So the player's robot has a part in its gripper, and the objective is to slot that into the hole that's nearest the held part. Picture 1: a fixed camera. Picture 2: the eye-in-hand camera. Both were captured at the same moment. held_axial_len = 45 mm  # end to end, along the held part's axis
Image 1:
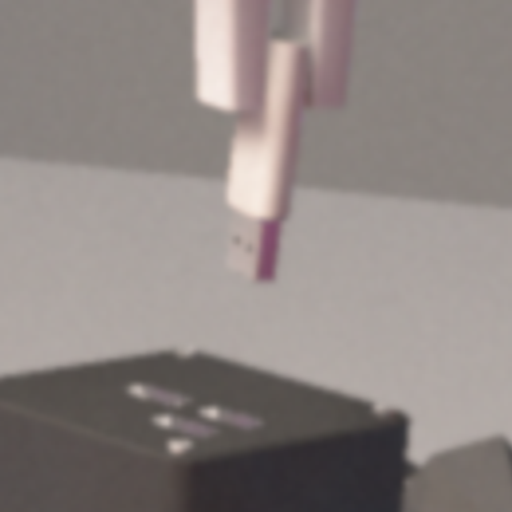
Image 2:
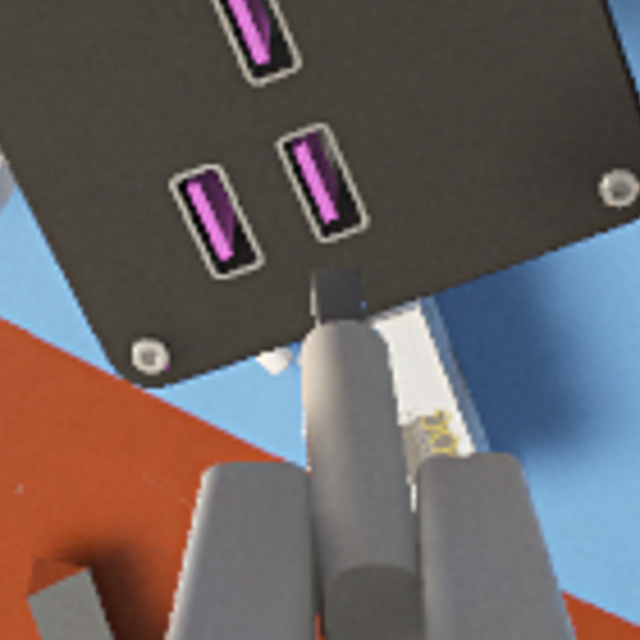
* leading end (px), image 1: [250, 273]
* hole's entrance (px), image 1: [231, 417]
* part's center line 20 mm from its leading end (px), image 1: [263, 168]
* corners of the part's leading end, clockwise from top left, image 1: [225, 265], [246, 265], [275, 282], [254, 282]
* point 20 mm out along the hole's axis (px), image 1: [238, 314]
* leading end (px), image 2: [338, 322]
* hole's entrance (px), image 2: [323, 183]
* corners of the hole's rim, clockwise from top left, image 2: [280, 142], [323, 127], [364, 223], [323, 238]
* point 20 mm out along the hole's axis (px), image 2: [325, 267]
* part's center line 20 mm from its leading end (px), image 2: [352, 445]
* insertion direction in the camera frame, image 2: [-0.06, -0.39, 0.92]
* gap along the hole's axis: 28.2 mm
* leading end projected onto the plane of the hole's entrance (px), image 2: [332, 198]
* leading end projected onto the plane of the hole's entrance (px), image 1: [240, 419]
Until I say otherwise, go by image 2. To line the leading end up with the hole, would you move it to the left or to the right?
left
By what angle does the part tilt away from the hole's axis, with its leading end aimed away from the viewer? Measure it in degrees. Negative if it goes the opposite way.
-3
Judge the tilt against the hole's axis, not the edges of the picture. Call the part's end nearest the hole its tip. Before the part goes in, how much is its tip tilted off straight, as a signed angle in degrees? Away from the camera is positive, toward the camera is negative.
-3°
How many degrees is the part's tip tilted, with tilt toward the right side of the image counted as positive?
-2°
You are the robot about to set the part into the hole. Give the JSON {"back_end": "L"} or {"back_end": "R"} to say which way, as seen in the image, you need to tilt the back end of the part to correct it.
{"back_end": "L"}
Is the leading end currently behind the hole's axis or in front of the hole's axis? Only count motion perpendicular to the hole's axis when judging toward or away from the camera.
behind
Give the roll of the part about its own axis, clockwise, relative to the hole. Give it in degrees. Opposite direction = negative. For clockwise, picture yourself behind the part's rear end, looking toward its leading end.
19
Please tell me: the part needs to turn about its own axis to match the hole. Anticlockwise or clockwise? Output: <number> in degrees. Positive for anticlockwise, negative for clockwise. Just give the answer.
19
